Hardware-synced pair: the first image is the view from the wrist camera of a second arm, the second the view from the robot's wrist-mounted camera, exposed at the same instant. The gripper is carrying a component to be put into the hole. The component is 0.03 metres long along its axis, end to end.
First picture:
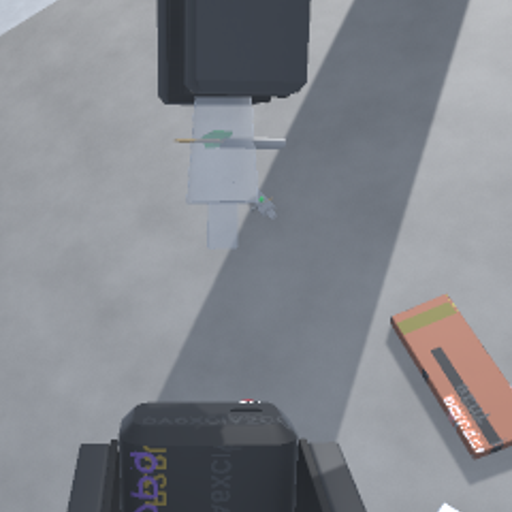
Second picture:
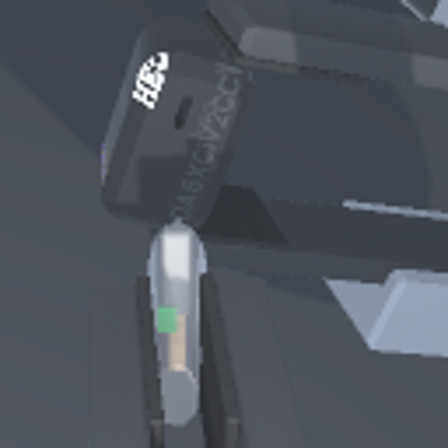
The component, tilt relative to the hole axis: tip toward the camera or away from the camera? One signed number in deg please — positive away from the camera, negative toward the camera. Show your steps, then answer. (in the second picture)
If it were straight, the component would be seen about 32° from end-on
It's seen about 31° from end-on
Its tail end leans 32 - 31 = 1° toward the camera, so its tip points away from the camera
Answer: 1

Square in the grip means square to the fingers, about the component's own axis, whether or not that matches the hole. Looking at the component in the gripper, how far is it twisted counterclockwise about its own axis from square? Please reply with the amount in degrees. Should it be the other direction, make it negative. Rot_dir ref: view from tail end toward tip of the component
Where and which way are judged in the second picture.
0

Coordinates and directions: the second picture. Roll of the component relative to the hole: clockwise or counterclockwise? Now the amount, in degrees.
18° counterclockwise

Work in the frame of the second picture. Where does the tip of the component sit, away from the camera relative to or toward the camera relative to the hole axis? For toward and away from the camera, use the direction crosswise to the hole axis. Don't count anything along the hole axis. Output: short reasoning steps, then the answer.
The second picture: tip at x=177, y=235, hole at x=182, y=112
The first picture: tip at x=222, y=248, hole at x=246, y=410
Let g be the gap along the axis, d the offset away from the second picture's camera, and s the offset to the right in the second picture
s ≈ -2.4 mm
In the second picture it looks 14.7 mm out along the axis: 0.43 g + 0.9 d + 0.02 s = 14.7
In the first picture it looks 25.4 mm out along the axis: 0.95 g - 0.16 d - 0.27 s = 25.4
Solving: g = 26.7 mm, d = 3.6 mm
Answer: away

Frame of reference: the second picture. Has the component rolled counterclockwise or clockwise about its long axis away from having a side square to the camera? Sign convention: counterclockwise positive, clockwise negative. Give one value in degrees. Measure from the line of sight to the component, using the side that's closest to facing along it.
1

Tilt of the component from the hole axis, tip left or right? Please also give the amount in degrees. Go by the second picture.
3° right

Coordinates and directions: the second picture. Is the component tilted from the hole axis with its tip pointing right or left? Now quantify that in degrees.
3° right

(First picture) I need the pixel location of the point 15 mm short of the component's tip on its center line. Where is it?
x=223, y=149

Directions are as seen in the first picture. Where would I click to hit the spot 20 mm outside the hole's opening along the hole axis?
x=248, y=291

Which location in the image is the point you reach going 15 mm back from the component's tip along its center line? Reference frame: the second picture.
x=177, y=307

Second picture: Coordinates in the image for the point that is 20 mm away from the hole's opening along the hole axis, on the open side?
x=191, y=181

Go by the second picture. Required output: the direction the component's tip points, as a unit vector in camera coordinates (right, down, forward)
[0.12, -0.48, 0.87]

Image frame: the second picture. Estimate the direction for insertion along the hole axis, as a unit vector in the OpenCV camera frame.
[0.07, -0.49, 0.87]

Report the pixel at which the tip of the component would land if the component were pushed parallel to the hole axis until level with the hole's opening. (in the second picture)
x=168, y=136

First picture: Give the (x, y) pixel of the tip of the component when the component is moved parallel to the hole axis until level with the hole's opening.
x=220, y=409

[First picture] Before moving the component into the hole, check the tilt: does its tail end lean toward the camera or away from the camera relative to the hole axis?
away

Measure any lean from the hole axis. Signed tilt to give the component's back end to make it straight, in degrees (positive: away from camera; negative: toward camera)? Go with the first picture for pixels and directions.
-3°
